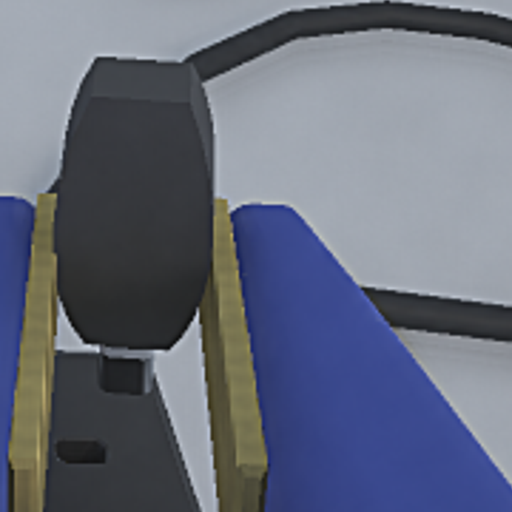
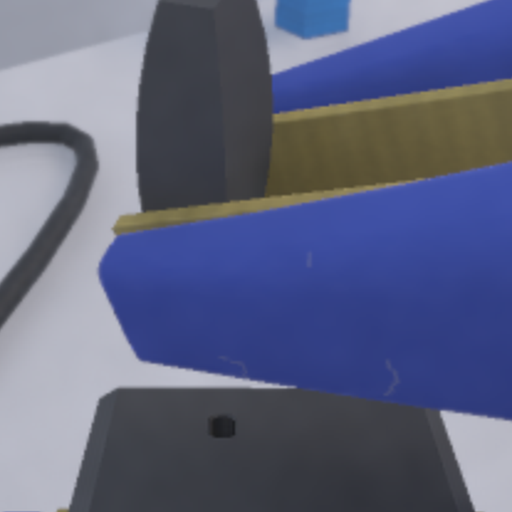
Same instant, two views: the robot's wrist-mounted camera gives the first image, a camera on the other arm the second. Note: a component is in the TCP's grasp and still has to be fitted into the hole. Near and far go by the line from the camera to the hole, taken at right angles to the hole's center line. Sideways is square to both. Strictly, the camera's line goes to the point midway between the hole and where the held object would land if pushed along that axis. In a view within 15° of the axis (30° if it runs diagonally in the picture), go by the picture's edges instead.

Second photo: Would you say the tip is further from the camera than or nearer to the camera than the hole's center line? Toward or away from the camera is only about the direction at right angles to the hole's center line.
Further

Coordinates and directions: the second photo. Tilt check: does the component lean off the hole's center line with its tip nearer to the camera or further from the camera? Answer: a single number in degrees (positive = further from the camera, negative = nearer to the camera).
19.8

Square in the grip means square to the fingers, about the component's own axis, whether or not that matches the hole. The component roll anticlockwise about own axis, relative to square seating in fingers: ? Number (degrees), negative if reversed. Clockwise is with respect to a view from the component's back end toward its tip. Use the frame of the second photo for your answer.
-3.5

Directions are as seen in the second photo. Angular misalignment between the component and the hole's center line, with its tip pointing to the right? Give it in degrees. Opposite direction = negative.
1.2

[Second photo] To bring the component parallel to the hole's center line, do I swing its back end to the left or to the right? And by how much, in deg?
1.2° right

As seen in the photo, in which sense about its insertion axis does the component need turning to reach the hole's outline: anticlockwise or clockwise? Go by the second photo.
anticlockwise

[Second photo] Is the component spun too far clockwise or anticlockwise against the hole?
clockwise

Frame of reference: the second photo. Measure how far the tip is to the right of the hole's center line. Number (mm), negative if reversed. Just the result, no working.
-1
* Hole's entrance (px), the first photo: [81, 450]
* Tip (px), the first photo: [125, 384]
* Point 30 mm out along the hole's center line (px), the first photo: [233, 188]
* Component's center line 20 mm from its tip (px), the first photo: [135, 207]
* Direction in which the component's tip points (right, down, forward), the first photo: [-0.02, 0.74, 0.67]
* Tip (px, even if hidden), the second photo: [213, 341]
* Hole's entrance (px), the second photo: [222, 425]
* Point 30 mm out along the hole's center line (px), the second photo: [223, 74]
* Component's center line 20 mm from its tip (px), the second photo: [206, 137]
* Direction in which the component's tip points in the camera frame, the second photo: [0.00, 0.69, 0.72]
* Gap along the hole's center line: 8 mm
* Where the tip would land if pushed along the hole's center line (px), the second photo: [213, 420]
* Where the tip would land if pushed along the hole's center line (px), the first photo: [91, 441]

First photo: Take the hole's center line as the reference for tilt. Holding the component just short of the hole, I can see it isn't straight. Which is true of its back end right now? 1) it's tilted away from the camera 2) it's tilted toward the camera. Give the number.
2

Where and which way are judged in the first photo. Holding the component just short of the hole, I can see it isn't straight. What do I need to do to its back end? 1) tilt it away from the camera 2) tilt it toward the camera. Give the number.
1
